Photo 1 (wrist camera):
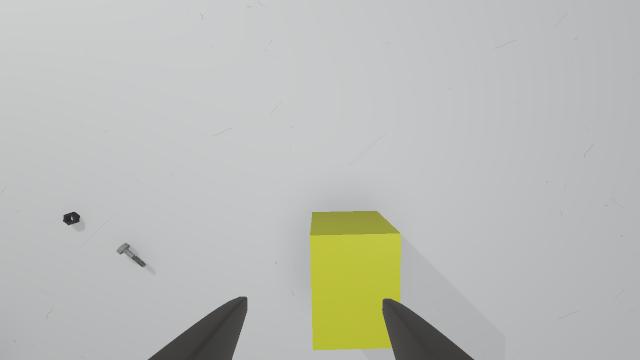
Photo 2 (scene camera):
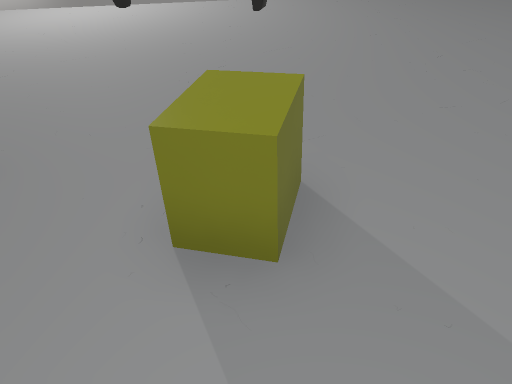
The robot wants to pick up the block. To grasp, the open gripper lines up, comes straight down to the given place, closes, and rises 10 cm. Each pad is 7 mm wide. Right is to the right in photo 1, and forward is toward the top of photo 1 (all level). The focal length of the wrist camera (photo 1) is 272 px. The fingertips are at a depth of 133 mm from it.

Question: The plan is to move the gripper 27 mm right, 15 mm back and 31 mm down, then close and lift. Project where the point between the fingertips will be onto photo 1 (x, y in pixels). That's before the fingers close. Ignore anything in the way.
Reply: (359, 299)

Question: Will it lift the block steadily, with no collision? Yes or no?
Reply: No

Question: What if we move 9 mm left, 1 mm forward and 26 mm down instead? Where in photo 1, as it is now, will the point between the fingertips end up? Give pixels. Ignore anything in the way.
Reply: (300, 279)
